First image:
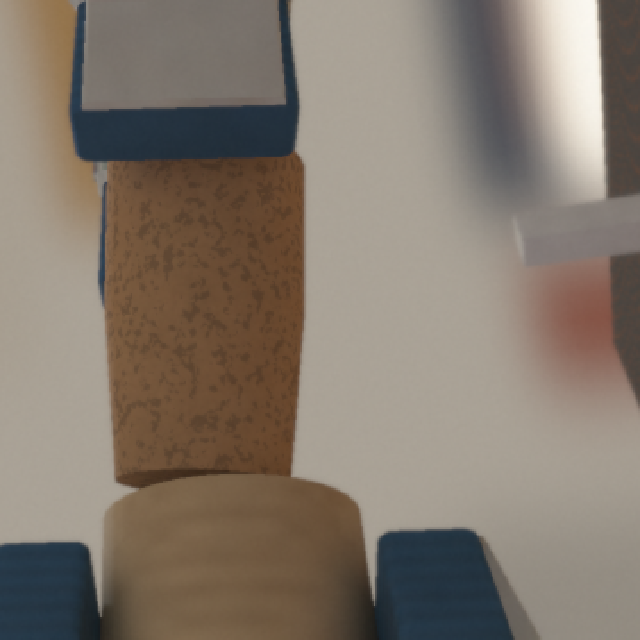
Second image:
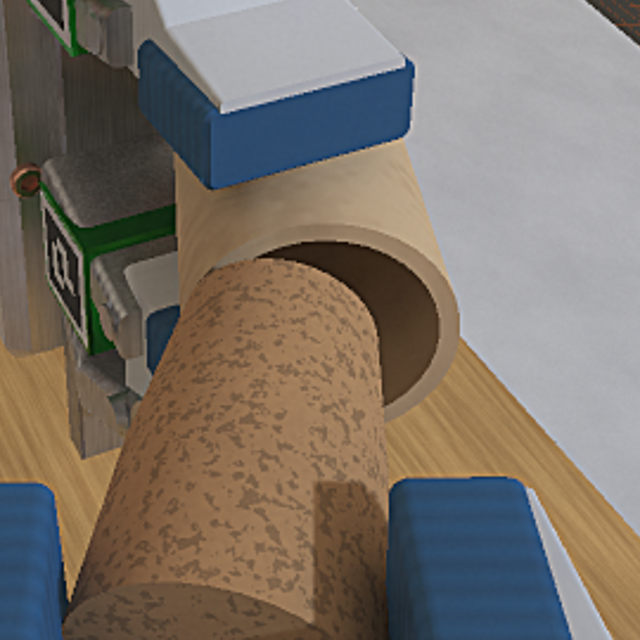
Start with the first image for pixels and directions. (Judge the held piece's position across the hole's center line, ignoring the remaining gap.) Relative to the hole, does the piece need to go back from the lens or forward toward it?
Back from the lens, 4 mm.
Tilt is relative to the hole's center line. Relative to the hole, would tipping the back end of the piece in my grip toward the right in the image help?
No
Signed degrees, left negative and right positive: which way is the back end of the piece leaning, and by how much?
+3°
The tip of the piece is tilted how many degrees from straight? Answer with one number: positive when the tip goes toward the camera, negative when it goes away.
-12°
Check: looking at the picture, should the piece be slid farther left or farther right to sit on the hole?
Farther right
